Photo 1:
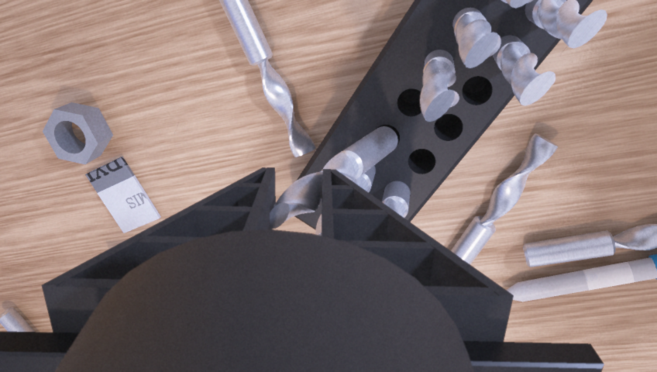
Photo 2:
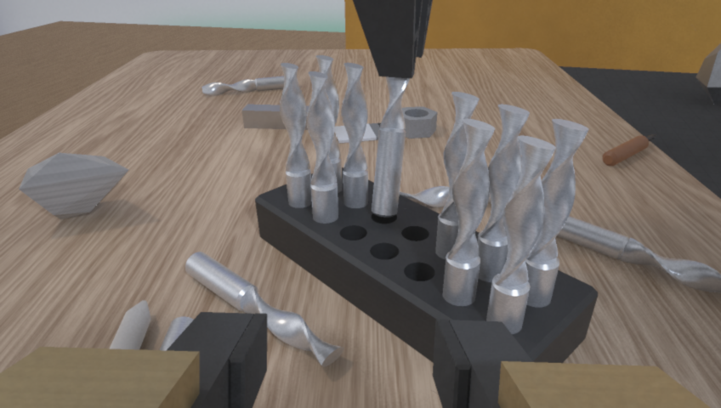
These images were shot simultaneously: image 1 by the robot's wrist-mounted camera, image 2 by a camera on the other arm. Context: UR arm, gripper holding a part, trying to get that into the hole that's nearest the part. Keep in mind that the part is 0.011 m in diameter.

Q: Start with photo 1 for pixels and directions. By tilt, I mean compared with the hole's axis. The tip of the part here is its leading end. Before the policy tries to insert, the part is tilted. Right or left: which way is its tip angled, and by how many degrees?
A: Right, 16.3 degrees
